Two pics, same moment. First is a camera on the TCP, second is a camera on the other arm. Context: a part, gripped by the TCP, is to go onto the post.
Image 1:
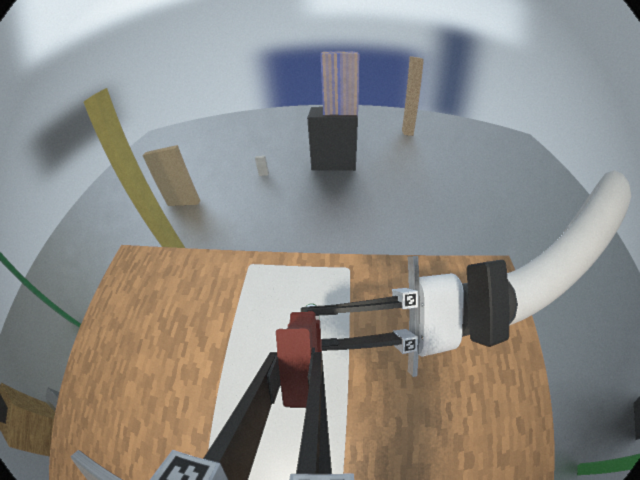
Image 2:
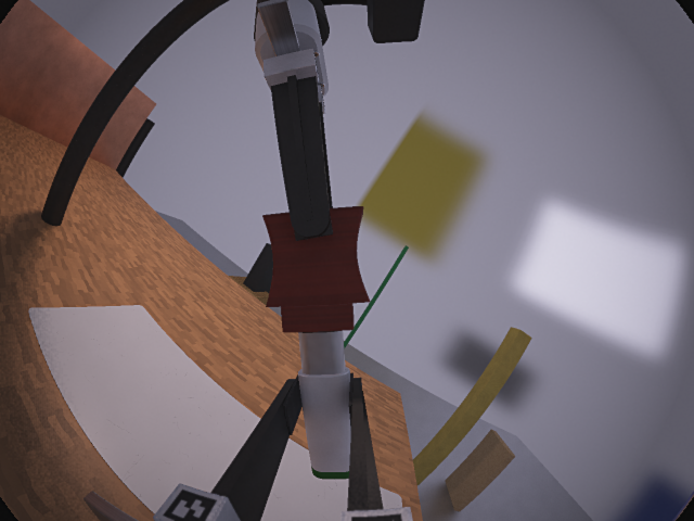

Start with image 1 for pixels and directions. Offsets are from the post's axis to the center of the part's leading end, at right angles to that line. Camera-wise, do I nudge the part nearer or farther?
farther
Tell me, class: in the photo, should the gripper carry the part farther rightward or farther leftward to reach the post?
It should carry it farther leftward.
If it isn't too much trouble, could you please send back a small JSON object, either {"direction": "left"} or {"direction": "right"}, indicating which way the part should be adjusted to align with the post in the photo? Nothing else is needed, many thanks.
{"direction": "left"}
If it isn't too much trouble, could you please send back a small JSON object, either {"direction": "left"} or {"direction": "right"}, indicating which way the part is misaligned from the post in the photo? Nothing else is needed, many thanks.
{"direction": "right"}
